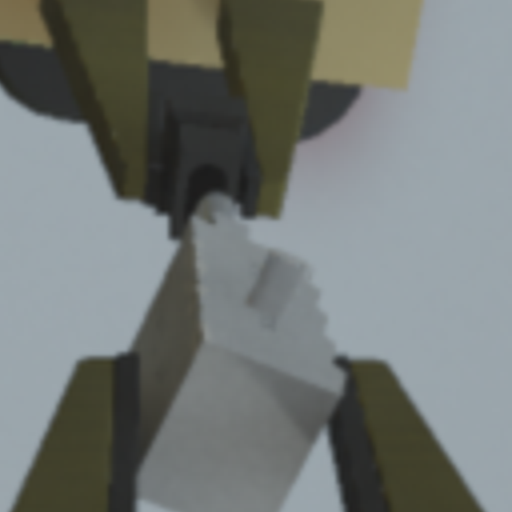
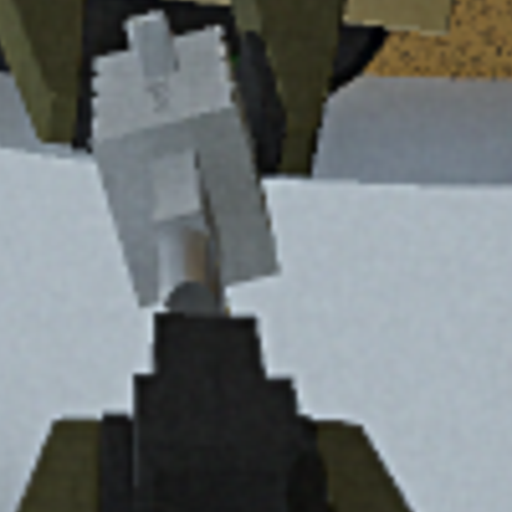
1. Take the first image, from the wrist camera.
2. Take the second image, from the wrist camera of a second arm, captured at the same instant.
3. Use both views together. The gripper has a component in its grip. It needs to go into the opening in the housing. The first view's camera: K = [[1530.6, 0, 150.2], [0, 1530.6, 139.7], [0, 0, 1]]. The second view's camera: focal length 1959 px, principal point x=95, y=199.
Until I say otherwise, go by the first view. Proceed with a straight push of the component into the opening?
Not yet. Turn the component 16 deg anticlockwise, as seen from its back end. Then guide it straight in.
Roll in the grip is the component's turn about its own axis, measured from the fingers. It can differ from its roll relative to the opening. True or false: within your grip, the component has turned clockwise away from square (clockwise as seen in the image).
True
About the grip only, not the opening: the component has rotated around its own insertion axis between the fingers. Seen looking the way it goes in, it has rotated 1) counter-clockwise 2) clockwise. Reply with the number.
2
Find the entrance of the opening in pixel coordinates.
x=205, y=199
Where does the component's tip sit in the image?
x=208, y=226
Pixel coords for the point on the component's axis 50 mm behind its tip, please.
x=231, y=423
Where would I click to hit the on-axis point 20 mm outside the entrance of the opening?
x=211, y=257
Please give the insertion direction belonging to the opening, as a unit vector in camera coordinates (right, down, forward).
[0.00, -0.29, 0.96]
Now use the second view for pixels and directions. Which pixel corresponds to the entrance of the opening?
x=202, y=387
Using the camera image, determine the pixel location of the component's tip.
x=197, y=328
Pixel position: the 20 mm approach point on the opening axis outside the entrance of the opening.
x=192, y=279
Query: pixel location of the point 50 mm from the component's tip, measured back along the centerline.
x=179, y=123
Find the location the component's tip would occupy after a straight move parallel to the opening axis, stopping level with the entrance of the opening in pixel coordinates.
x=202, y=386
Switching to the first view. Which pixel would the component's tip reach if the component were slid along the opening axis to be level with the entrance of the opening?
x=205, y=198
